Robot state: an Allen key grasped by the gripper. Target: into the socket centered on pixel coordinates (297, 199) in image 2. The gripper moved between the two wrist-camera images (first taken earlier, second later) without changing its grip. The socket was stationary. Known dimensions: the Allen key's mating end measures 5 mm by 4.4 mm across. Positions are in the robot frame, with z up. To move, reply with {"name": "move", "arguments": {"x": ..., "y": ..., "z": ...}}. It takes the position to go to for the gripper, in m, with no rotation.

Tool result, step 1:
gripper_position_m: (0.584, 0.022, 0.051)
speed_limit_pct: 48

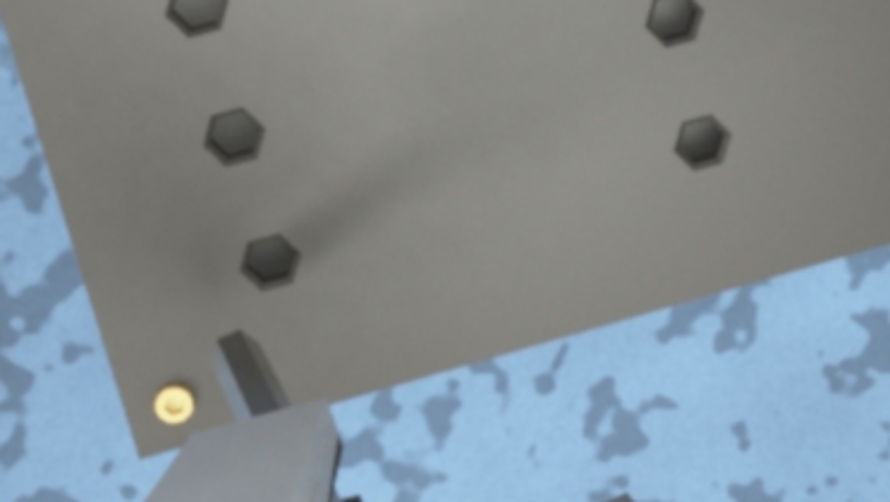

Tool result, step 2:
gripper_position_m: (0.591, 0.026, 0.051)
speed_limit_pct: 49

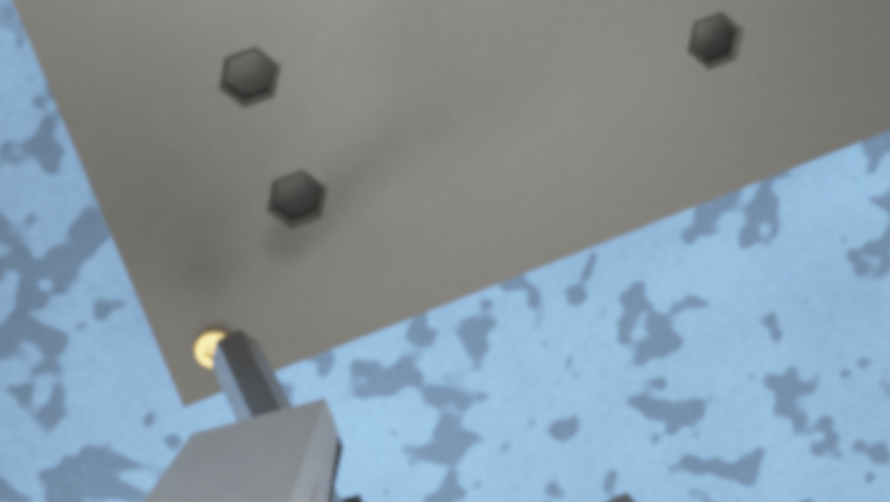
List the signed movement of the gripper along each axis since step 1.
(0.007, 0.004, 0.000)
